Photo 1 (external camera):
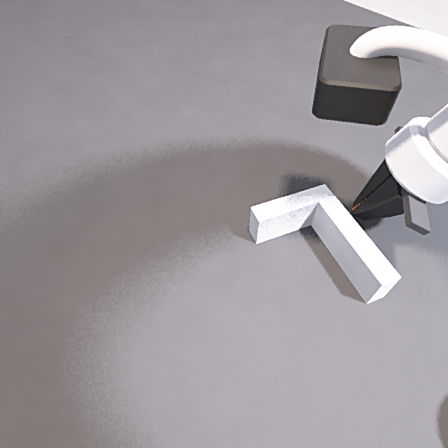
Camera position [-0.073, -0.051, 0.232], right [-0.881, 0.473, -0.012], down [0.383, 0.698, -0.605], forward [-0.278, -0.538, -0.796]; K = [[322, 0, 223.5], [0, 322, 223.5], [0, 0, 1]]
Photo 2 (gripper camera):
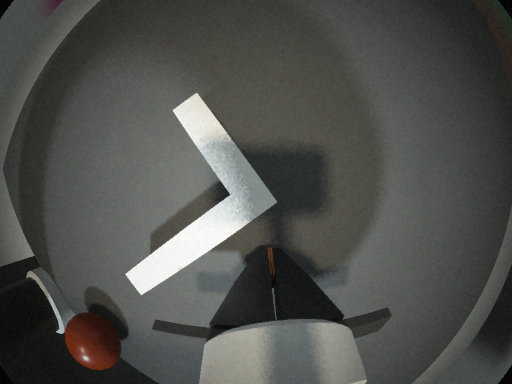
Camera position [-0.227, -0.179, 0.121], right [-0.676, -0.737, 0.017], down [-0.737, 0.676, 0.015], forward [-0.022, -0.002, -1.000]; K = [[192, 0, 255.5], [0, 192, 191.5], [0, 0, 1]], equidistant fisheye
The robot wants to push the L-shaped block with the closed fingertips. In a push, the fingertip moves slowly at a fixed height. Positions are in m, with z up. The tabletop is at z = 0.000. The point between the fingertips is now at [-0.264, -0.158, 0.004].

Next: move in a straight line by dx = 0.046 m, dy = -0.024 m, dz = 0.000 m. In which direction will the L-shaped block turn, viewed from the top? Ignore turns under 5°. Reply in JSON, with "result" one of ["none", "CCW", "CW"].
{"result": "CCW"}
